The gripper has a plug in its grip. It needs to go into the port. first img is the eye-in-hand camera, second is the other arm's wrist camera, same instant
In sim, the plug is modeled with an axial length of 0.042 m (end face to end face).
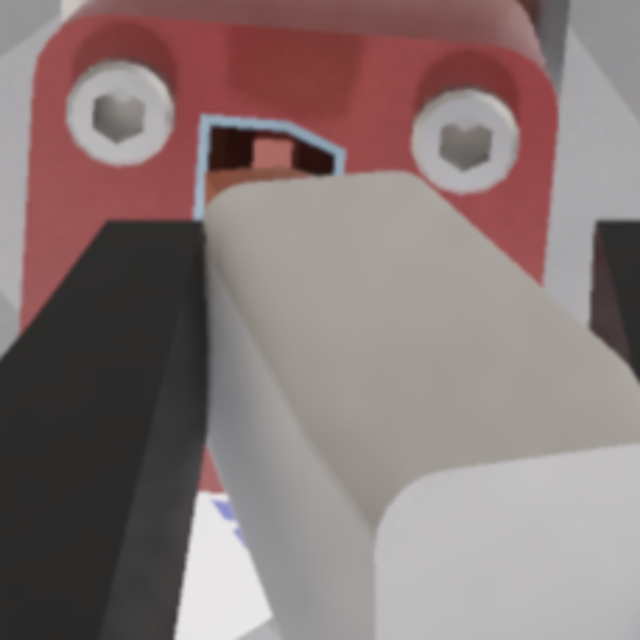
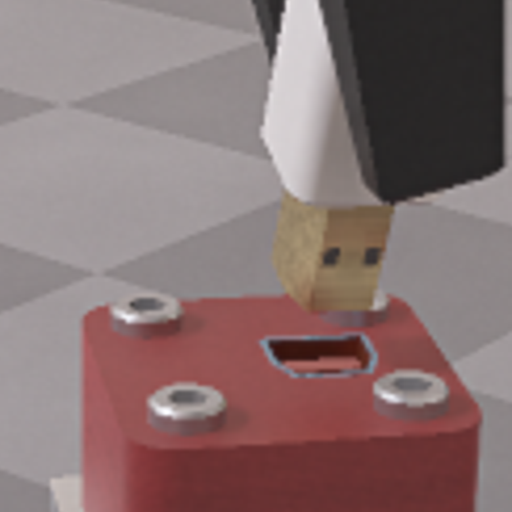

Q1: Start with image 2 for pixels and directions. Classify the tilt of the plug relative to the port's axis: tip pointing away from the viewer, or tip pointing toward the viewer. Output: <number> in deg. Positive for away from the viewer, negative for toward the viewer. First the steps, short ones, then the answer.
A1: If it were straight, the plug would be seen about 69° from end-on
It's seen about 55° from end-on
Its rear end leans 69 - 55 = 14° toward the viewer, so its tip points away from the viewer
Answer: 14
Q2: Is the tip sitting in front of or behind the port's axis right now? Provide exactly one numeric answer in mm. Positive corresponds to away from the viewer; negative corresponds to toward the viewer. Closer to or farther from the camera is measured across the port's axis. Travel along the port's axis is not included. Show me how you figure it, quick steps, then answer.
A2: Image 2: tip at [327, 286], port at [322, 356]
Image 1: tip at [270, 237], port at [268, 196]
Let g be the gap along the axis, d the offset away from image 2's camera, and s the offset to the right in image 2
s ≈ 0.2 mm
In image 2 it looks 5.8 mm out along the axis: 0.92 g + 0.38 d = 5.8
In image 1 it looks 0.7 mm across the axis (right is positive): -1.0 d + 0.06 s = 0.7
Solving: g = 6.6 mm, d = -0.7 mm
Answer: -0.7
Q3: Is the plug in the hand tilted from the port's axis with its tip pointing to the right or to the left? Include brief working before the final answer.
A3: Tip at [327, 286]
10 mm back along its center line: [348, 187]
If it were straight, that would be at [331, 172]
The difference has a component of 17.2 px to the right
At about 12.31 px/mm, that's 17.2 / 12.31 = 1.4 mm
Its rear end leans asin(1.4 / 10) = 8° that way, so its tip points to the left
Answer: left
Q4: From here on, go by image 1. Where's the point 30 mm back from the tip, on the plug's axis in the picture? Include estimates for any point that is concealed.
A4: [428, 475]
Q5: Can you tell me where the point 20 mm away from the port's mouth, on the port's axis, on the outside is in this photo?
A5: [231, 340]
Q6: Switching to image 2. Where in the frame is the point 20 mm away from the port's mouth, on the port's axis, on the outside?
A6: [330, 129]
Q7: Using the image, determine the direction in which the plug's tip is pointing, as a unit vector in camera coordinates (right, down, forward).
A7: [-0.17, 0.78, 0.61]
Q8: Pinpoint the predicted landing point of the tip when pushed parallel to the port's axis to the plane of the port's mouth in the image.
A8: [324, 359]
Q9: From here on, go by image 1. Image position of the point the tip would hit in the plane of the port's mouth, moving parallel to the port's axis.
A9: [279, 197]
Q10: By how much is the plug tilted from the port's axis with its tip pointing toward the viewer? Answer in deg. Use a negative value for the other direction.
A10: -7
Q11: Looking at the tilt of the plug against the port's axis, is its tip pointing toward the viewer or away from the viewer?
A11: away
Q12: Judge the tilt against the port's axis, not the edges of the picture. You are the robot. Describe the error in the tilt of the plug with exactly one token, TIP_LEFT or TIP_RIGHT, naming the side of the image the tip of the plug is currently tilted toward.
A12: TIP_LEFT
